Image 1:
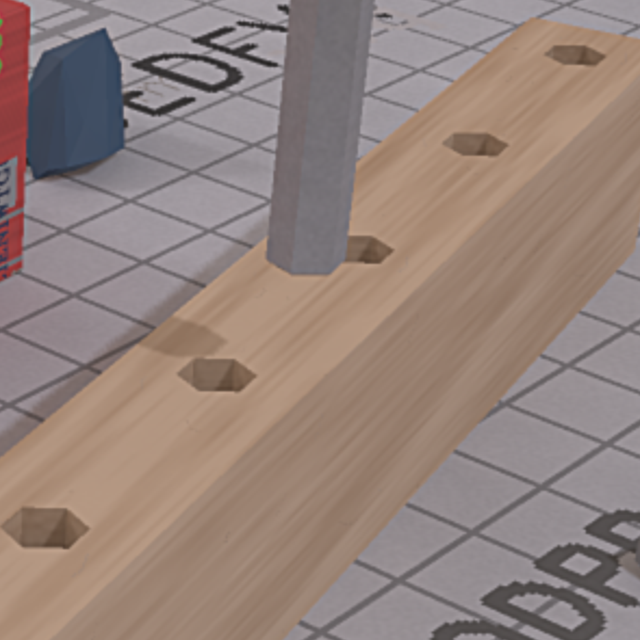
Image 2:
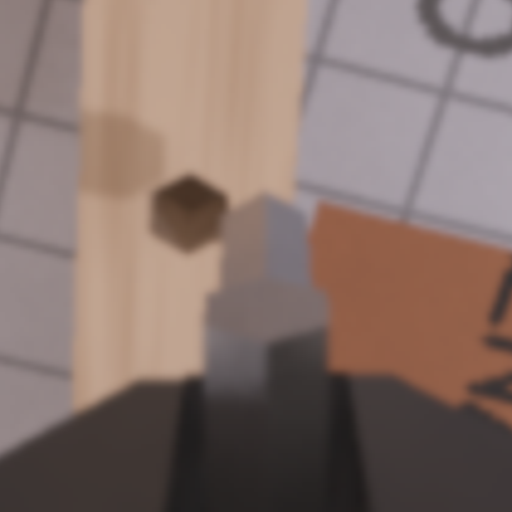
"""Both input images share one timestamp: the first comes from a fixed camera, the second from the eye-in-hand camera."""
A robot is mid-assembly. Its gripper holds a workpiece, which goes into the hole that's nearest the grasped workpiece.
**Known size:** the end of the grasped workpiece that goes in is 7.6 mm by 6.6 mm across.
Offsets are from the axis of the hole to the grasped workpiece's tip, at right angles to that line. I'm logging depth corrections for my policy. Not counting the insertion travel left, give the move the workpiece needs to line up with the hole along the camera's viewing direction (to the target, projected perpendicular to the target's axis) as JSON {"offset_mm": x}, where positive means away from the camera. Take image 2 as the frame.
{"offset_mm": 4.0}

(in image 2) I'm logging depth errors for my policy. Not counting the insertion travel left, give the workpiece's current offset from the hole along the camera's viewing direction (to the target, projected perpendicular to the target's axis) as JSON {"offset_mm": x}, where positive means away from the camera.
{"offset_mm": -4.0}

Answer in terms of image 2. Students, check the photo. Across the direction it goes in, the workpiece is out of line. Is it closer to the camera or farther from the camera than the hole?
Closer

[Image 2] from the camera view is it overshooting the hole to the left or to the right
to the right

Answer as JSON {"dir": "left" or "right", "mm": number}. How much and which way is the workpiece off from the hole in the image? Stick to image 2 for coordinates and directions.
{"dir": "right", "mm": 6.3}

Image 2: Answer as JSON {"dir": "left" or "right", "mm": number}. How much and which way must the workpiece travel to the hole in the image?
{"dir": "left", "mm": 6.3}
